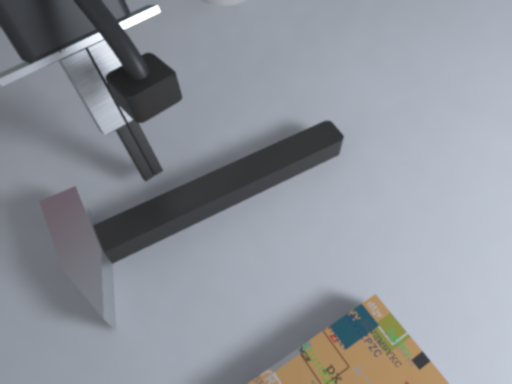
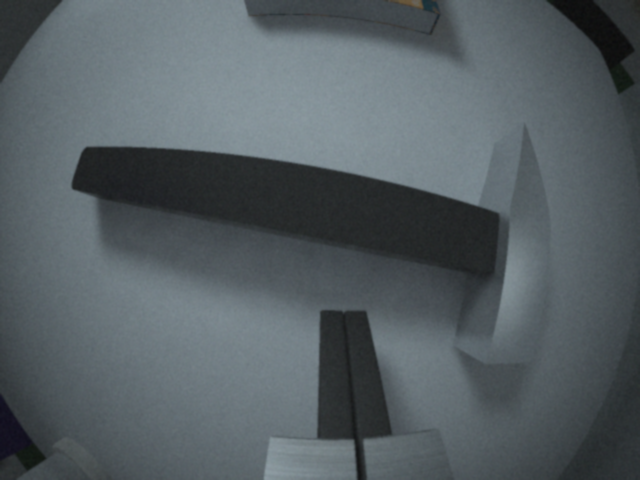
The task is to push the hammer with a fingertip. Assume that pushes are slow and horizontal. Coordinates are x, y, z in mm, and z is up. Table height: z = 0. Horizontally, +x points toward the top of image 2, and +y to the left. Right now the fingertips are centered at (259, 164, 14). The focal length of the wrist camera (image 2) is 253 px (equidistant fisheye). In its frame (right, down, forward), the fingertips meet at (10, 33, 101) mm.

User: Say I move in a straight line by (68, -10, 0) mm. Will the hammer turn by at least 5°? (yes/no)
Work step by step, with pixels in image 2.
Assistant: The push goes from (343, 318) to (364, 161).
In image 2, it goes mostly up.
The center of mass is at (487, 252).
The push's line passes left of the center of mass.
Pushing up, left of the center of mass, turns it clockwise.
Answer: yes

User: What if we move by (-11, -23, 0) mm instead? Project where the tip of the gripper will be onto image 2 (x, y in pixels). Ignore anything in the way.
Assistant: (395, 339)
